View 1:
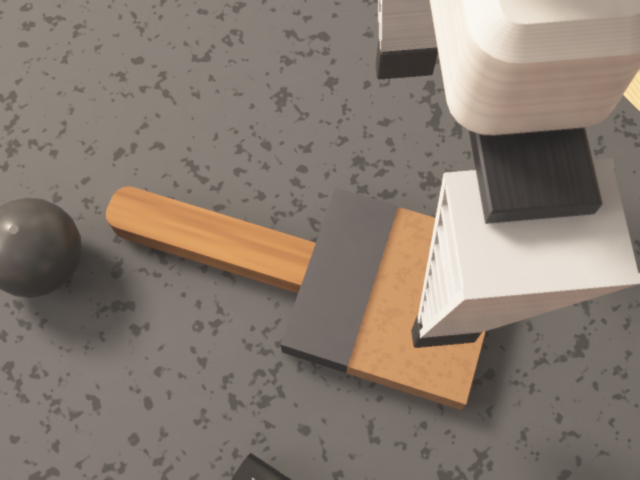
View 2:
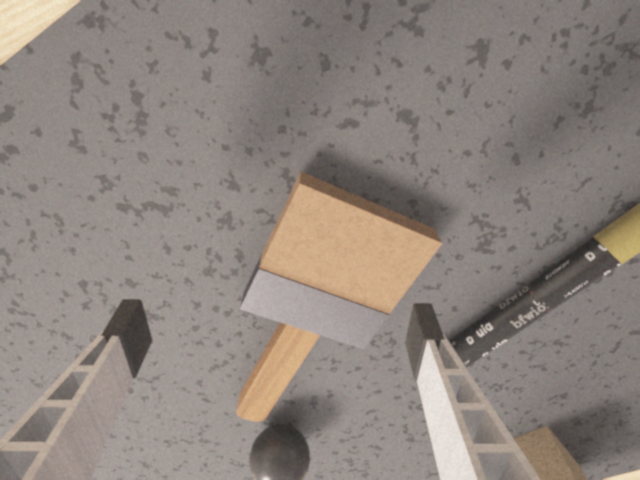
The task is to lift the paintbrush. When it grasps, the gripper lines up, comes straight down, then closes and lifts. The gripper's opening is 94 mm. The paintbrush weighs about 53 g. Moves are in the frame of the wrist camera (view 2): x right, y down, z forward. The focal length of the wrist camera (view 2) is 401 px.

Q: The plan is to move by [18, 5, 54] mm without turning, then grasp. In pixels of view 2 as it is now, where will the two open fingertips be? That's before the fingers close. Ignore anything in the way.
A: [231, 308] and [419, 310]

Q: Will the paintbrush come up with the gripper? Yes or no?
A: Yes

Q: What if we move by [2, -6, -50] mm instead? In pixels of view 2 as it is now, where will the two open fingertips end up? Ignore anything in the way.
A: [66, 338] and [463, 342]

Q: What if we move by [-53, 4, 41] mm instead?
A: [71, 312] and [276, 314]
